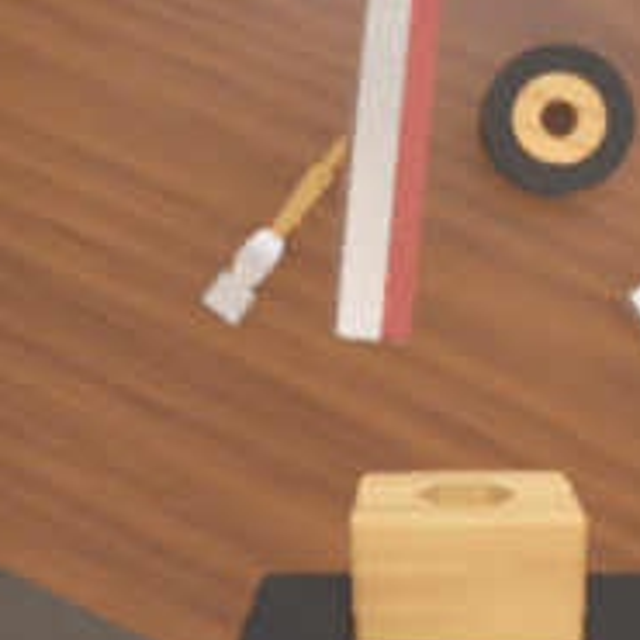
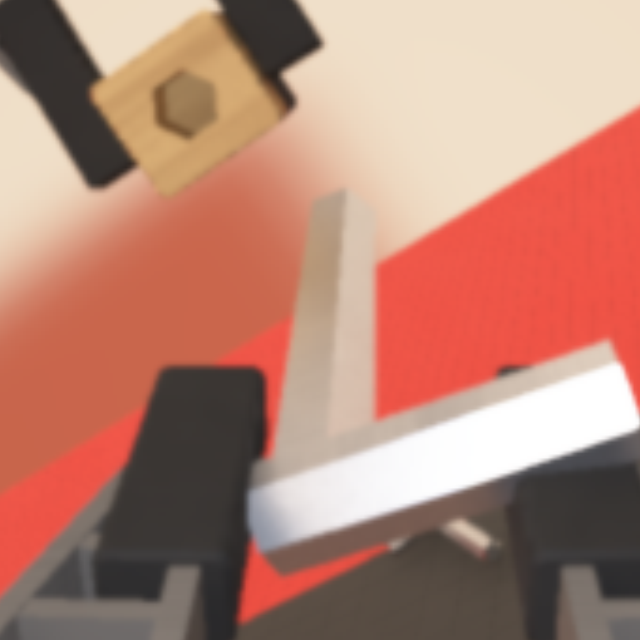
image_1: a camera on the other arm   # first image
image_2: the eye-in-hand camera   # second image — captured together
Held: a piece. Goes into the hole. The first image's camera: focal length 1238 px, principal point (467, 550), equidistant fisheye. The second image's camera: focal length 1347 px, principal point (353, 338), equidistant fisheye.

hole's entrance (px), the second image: (185, 104)

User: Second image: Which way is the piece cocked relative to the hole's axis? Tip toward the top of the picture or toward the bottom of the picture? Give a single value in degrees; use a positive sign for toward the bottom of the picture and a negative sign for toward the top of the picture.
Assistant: -10
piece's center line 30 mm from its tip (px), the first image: (393, 61)

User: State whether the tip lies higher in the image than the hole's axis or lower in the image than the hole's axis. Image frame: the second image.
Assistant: lower
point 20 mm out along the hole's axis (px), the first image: (465, 267)

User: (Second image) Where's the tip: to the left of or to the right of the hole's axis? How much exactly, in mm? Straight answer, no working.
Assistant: right, 20.8 mm

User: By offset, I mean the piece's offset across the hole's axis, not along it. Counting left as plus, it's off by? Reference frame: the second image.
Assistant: -20.8 mm
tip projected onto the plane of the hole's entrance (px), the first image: (370, 444)
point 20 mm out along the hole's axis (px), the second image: (161, 114)
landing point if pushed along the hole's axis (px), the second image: (343, 208)
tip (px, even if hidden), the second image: (341, 220)
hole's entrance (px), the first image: (466, 494)

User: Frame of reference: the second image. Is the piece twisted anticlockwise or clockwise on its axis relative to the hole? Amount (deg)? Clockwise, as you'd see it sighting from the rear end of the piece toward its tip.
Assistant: clockwise, 13 degrees

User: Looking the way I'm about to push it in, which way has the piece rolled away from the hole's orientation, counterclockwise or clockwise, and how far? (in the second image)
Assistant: Clockwise, 13°.
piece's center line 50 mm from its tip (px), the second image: (327, 391)
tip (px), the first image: (368, 339)
